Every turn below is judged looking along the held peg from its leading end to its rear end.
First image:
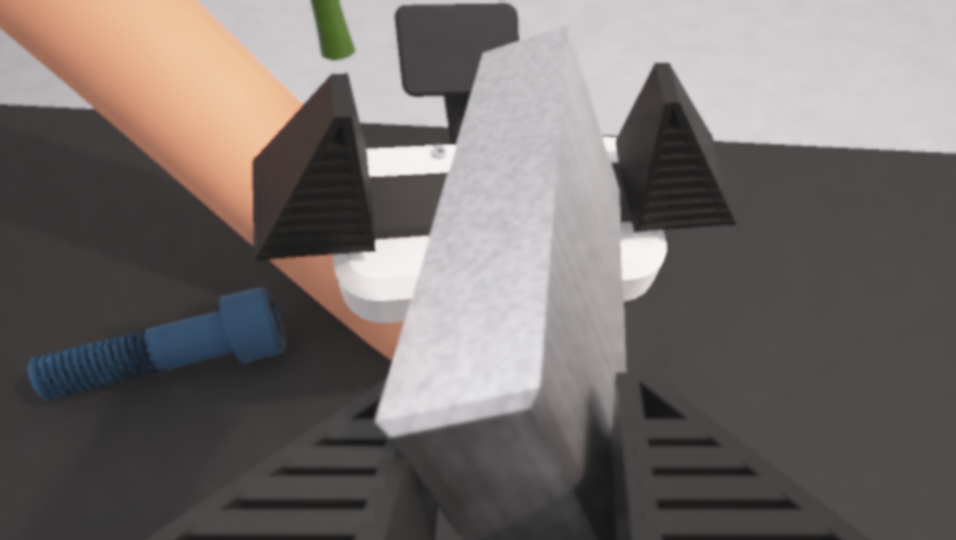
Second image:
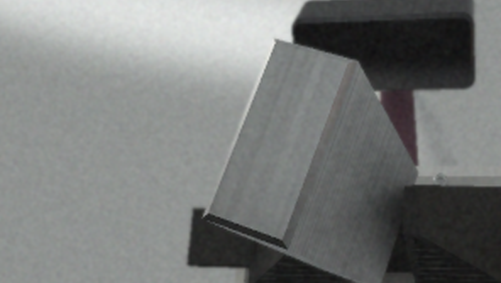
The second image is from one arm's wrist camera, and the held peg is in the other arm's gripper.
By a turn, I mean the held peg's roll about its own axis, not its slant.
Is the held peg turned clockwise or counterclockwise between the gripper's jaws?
Clockwise
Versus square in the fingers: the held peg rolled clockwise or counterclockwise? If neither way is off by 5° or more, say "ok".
Clockwise
